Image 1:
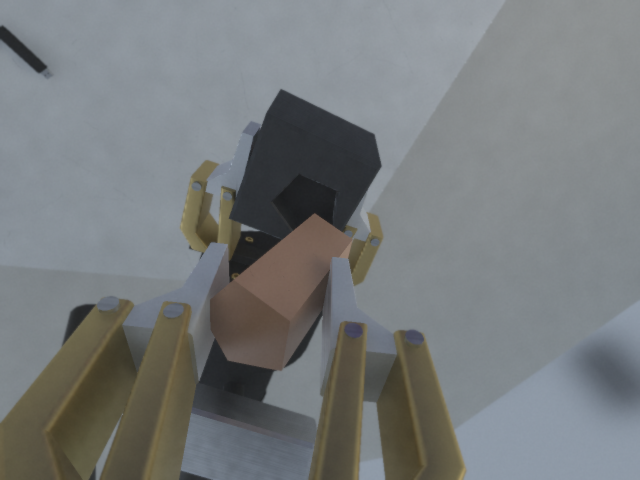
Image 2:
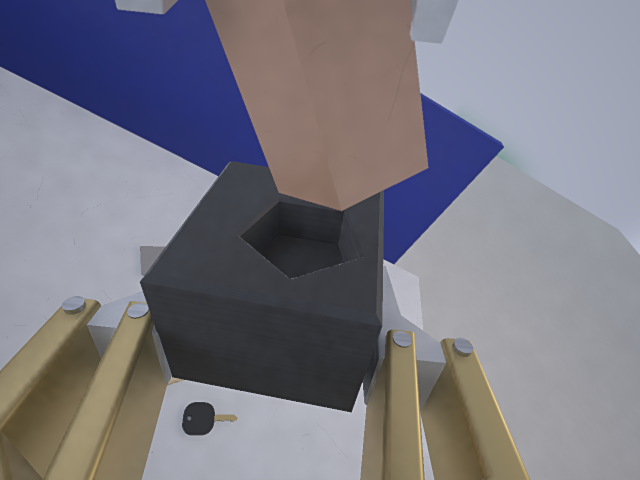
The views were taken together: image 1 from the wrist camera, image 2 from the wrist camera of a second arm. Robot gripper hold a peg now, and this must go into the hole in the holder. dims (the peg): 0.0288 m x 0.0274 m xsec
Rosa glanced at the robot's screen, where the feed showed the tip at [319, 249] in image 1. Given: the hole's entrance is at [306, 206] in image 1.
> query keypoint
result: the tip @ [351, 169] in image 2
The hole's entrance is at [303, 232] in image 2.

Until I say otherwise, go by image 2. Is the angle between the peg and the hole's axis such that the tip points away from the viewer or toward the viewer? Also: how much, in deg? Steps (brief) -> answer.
If it were straight, the peg would be seen about 62° from end-on
It's seen about 66° from end-on
Its tail end leans 66 - 62 = 4° away from the viewer, so its tip points toward the viewer
So: Toward, 4 degrees
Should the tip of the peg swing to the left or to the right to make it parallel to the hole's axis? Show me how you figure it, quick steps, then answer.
Tip at [351, 169]
20 mm back along its center line: [325, 62]
If it were straight, that would be at [370, 60]
The difference has a component of 44.6 px to the left
At about 6.08 px/mm, that's 44.6 / 6.08 = 7.3 mm
Its tail end leans asin(7.3 / 20) = 21° that way, so its tip points to the right
So: Left
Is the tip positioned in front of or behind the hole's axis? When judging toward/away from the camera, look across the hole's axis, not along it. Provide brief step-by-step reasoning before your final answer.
Image 2: tip at [351, 169], hole at [303, 232]
Image 1: tip at [319, 249], hole at [306, 206]
Let g be the gap along the axis, d the offset away from image 2's camera, and s the offset to the right in image 2
s ≈ 8.6 mm
In image 2 it looks 13.2 mm out along the axis: 0.77 g + 0.63 d - 0.04 s = 13.2
In image 1 it looks 15.9 mm out along the axis: 0.51 g - 0.84 d + 0.18 s = 15.9
Solving: g = 21.1 mm, d = -4.3 mm
So: In front
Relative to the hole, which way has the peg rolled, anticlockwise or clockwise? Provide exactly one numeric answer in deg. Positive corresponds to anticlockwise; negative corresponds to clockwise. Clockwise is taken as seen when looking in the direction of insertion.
-2
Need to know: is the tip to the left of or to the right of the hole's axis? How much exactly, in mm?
Right, 8.6 mm
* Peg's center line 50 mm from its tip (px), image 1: [253, 320]
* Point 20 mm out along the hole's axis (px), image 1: [302, 232]
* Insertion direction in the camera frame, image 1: [0.05, -0.58, 0.81]
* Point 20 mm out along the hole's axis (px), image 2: [310, 158]
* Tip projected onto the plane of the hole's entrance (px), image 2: [337, 248]
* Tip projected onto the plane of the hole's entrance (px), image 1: [321, 220]
